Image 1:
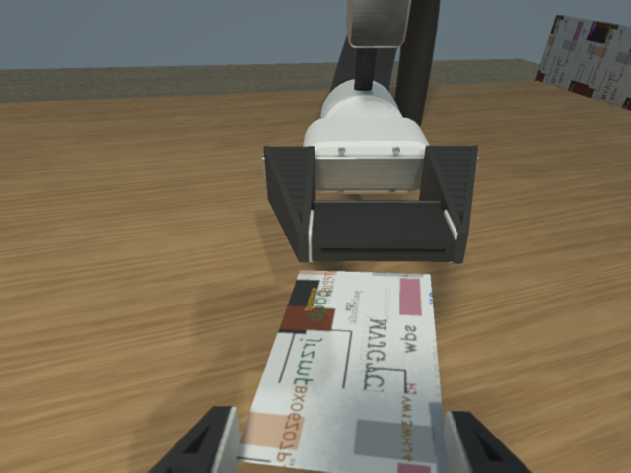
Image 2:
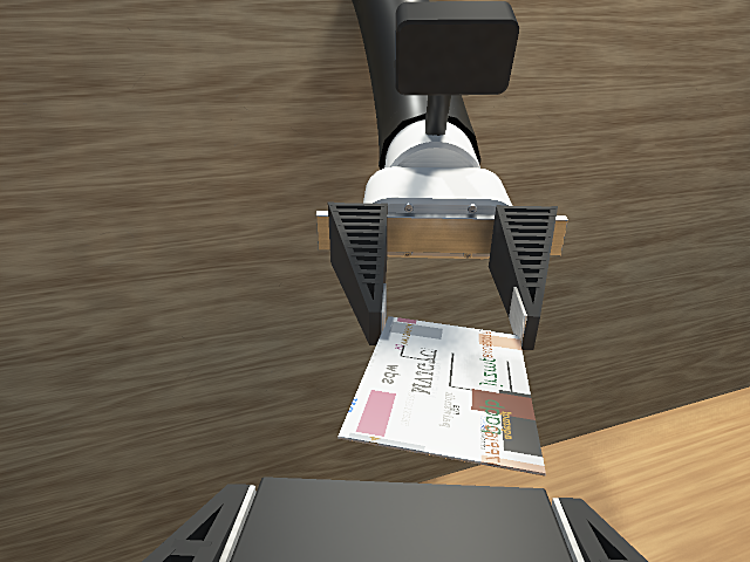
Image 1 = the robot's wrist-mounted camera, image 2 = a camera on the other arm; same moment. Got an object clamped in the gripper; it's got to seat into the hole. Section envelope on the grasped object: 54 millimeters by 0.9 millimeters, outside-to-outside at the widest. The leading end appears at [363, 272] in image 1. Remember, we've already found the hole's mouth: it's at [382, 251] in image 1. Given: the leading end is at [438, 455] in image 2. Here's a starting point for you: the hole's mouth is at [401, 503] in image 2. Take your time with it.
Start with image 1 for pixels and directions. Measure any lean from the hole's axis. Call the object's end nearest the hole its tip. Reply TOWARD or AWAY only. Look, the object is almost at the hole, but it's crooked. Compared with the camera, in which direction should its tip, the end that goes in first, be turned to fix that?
TOWARD
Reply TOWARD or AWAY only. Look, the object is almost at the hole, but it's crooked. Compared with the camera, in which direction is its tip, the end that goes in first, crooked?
AWAY
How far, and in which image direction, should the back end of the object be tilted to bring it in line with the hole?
8° to the right
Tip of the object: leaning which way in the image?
Right
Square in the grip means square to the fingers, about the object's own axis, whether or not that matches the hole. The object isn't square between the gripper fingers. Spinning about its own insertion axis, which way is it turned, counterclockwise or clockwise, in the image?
counterclockwise
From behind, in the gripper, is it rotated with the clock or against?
against
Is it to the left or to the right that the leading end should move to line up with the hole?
right
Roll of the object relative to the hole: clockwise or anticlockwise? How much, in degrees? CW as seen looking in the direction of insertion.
anticlockwise, 4°
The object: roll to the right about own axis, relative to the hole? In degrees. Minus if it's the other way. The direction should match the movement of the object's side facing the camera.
-4
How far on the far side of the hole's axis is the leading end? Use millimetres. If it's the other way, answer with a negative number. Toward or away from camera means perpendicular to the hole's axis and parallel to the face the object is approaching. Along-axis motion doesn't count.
-2.0
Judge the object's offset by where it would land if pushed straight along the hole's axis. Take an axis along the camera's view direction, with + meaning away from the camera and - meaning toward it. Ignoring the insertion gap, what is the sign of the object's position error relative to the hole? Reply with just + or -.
-
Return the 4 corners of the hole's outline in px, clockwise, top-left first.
[320, 248], [445, 249], [444, 253], [320, 253]
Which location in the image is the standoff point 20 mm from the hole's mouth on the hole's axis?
[387, 277]
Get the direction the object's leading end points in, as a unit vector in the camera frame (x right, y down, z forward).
[0.17, -0.51, 0.84]
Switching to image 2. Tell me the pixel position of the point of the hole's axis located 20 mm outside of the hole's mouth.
[401, 449]
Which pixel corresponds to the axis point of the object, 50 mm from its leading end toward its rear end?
[448, 366]
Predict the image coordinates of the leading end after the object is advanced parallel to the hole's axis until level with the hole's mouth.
[444, 503]
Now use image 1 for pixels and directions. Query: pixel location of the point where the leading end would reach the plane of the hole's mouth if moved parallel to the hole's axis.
[360, 250]
